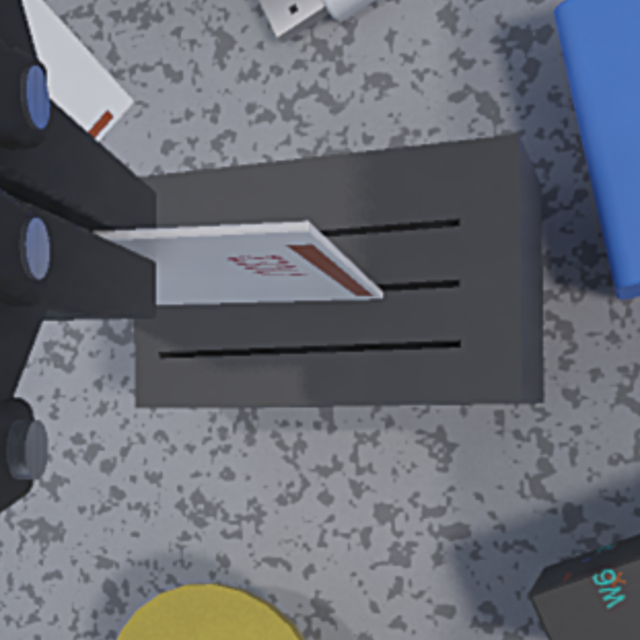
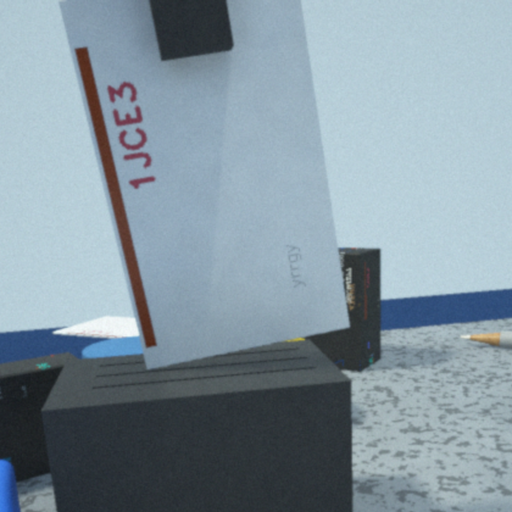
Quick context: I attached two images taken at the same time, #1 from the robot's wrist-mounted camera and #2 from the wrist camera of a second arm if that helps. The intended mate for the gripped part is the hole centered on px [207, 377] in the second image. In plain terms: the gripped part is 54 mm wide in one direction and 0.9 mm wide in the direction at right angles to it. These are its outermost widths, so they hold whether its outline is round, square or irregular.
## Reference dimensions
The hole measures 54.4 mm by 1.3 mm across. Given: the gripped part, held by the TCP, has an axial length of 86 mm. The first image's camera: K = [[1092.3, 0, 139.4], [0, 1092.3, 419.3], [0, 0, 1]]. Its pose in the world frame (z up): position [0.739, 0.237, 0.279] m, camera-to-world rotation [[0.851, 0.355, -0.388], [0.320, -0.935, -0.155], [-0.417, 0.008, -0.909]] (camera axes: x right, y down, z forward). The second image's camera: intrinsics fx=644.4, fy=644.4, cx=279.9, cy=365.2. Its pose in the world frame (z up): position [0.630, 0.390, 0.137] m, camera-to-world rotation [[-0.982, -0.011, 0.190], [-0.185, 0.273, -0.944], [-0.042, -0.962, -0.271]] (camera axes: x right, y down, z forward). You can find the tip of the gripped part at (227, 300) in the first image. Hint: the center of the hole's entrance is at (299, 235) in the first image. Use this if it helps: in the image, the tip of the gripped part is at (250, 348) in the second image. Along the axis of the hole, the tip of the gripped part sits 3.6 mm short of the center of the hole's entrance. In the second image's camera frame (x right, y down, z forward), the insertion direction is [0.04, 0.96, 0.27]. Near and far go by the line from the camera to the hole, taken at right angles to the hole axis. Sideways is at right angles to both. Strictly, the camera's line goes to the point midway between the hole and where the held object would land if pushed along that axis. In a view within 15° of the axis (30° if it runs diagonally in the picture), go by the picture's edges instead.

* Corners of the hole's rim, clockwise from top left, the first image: (162, 243), (453, 219), (453, 226), (162, 250)
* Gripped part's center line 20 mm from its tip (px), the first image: (200, 291)
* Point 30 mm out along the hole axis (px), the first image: (242, 206)
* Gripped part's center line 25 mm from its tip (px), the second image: (231, 252)
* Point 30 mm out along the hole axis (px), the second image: (198, 252)
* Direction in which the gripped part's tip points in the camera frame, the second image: [0.17, 0.95, 0.27]
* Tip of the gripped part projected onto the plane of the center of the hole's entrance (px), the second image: (251, 361)
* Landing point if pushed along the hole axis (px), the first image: (234, 302)

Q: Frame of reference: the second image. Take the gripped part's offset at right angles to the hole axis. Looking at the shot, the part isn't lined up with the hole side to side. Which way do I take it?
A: Left

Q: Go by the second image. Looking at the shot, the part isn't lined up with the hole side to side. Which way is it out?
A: Right

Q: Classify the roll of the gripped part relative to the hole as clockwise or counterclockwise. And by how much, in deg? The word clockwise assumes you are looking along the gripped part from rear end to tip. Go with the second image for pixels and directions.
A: 1° clockwise

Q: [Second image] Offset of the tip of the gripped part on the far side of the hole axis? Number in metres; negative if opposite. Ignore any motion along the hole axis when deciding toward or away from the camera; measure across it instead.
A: 0.0121

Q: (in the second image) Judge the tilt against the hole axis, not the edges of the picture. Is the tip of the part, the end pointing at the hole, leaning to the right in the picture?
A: Yes

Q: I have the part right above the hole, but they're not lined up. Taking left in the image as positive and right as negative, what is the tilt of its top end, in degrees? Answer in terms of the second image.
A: 8°

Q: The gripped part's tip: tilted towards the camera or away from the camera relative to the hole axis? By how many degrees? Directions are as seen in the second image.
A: 1° towards

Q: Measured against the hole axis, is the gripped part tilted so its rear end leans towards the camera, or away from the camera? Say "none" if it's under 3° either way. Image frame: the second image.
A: none
